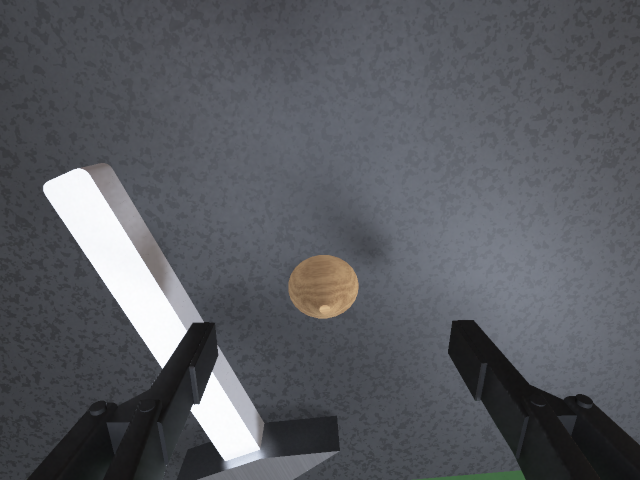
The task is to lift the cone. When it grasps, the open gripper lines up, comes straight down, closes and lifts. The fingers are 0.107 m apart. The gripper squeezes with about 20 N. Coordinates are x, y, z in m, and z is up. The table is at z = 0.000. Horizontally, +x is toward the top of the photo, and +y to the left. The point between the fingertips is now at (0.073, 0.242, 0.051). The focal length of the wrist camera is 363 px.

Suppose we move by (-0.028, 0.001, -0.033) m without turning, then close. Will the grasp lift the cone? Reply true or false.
false

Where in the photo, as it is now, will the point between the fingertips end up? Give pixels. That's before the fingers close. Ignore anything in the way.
(328, 346)

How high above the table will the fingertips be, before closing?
0.018 m

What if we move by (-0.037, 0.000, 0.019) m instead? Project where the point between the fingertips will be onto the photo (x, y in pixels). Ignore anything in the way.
(335, 434)

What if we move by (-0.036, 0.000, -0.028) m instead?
(330, 362)

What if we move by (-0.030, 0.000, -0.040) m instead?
(329, 341)

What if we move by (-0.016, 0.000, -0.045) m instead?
(329, 317)

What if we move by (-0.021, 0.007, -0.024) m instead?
(318, 345)

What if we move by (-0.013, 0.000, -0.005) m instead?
(333, 354)
